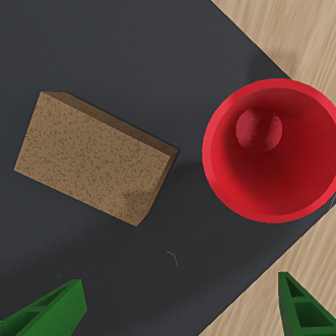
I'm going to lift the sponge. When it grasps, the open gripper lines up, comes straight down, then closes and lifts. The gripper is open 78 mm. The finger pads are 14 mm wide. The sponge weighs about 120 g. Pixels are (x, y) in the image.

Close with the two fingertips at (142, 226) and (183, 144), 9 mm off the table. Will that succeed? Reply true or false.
true
